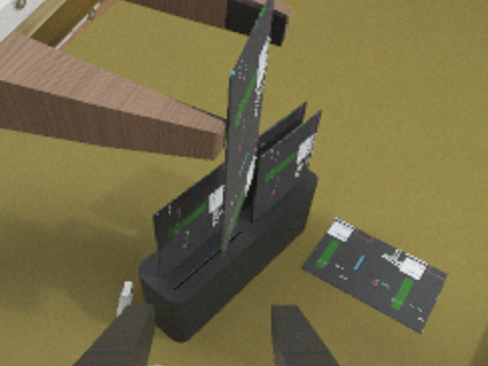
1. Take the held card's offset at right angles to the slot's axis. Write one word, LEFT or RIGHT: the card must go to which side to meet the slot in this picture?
LEFT
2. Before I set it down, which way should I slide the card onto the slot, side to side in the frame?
Left
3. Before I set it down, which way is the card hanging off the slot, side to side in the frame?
Right
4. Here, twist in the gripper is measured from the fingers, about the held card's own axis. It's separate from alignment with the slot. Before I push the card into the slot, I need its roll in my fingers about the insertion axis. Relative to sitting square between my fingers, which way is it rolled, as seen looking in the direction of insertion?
Counterclockwise
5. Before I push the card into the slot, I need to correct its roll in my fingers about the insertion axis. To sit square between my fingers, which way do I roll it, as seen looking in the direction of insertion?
Clockwise
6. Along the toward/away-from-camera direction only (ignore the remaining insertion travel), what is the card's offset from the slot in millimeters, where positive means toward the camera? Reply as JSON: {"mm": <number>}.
{"mm": 13.3}
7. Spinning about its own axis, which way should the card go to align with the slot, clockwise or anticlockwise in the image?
It should go clockwise.
